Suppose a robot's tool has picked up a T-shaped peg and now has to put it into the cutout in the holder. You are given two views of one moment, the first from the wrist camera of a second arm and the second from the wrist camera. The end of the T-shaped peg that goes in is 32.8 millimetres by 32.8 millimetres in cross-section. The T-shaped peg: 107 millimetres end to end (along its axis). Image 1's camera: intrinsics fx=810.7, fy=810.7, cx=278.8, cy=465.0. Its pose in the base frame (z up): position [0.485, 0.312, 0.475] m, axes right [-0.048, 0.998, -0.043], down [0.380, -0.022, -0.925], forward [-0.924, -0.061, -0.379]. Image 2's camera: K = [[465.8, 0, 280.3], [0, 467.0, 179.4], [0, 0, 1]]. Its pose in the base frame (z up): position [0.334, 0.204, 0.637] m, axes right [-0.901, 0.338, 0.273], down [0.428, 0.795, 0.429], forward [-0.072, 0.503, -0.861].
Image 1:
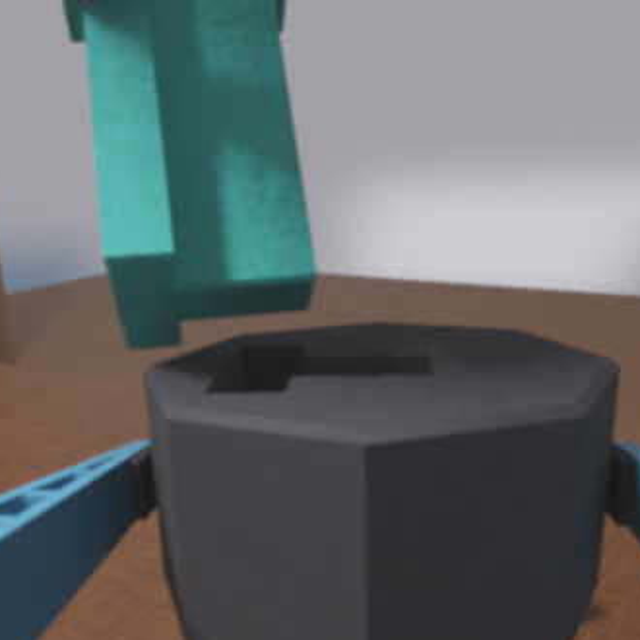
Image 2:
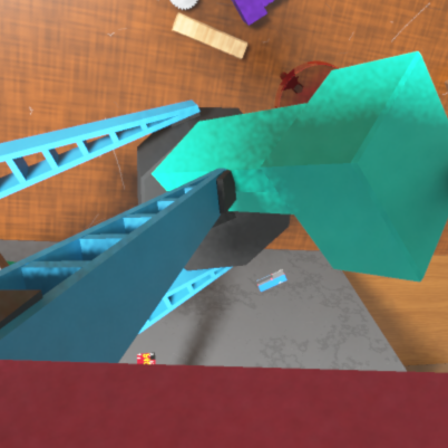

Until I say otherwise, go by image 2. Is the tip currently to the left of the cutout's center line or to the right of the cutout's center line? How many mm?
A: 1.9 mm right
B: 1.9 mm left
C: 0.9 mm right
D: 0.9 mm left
B
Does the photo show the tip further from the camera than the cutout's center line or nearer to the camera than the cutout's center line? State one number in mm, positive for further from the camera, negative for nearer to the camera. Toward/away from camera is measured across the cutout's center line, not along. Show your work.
Image 2: tip at [197, 174], cutout at [210, 194]
Image 1: tip at [216, 304], cutout at [326, 366]
Let g be the gap along the axis, d the offset away from image 2's camera, and s the offset to the right in image 2
s ≈ -1.9 mm
In image 2 it looks -10.5 mm out along the axis: 0.47 g + 0.88 d + 0.01 s = -10.5
In image 1 it looks 10.8 mm out along the axis: 0.98 g - 0.02 d + 0.22 s = 10.8
Solving: g = 11.1 mm, d = -17.8 mm
Answer: -17.8
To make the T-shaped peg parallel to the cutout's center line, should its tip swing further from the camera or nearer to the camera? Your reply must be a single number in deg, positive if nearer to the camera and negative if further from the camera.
+12
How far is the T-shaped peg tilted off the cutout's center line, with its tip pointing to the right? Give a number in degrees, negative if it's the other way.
-33
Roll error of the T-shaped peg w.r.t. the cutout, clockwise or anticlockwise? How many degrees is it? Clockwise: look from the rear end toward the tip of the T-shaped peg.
Anticlockwise, 15°
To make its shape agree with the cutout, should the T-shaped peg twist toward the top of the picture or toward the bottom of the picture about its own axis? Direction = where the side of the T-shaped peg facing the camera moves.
Up
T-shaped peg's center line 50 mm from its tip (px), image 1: [186, 54]
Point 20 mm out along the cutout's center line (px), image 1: [323, 244]
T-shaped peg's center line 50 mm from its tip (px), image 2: [277, 171]
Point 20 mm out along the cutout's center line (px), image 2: [218, 214]
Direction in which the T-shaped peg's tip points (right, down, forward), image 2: [-0.71, 0.01, 0.70]
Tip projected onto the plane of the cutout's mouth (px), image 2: [194, 164]
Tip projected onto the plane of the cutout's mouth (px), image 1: [220, 369]
